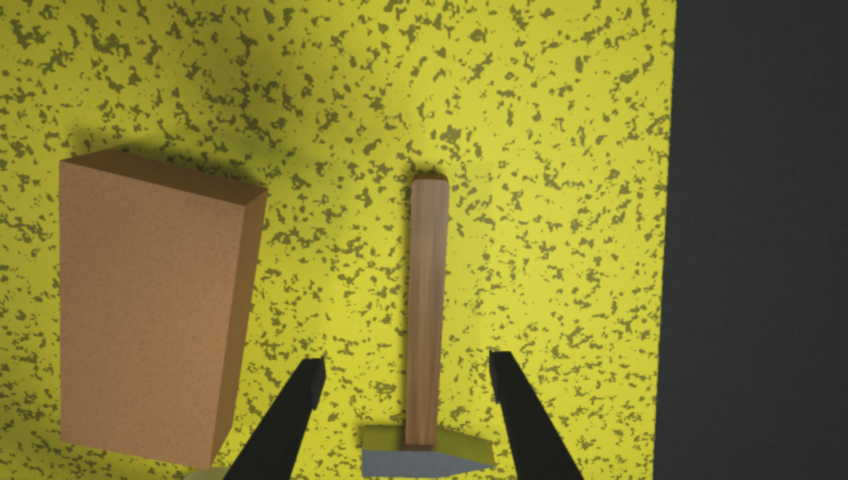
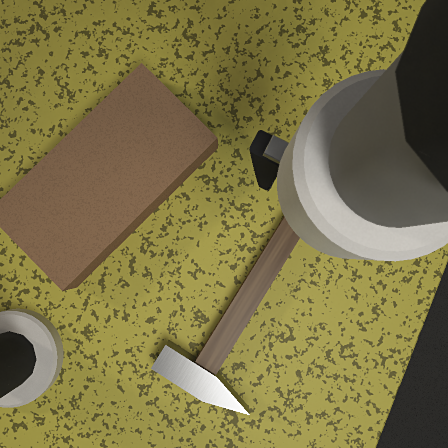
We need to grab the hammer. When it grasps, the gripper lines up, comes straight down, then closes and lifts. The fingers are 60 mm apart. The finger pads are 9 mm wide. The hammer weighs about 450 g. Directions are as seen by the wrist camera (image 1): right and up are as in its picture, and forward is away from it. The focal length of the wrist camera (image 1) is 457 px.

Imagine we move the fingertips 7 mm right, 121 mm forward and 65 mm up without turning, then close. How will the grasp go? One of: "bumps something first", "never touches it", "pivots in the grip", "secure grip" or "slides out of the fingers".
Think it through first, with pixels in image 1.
Open fingertips: (378, 211) and (473, 207)
Their height above the table: 9 mm
Way in: clear.
The fingers overlap it by 10 mm from their tips.
Width at the pads: 23 mm
Once gripped, the pads press on it head-on.
Weight: about 450 g
Center of mass: (416, 437), 179 mm horizontally from the middle of where it's gripped
That's more twist than the pads can resist.
Answer: pivots in the grip

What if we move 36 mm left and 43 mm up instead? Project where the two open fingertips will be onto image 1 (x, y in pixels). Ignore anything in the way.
(228, 249) and (391, 243)

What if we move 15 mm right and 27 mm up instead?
(366, 293) and (530, 287)

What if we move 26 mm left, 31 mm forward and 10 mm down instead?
(279, 370) and (417, 364)

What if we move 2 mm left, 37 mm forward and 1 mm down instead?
(339, 345) and (473, 340)
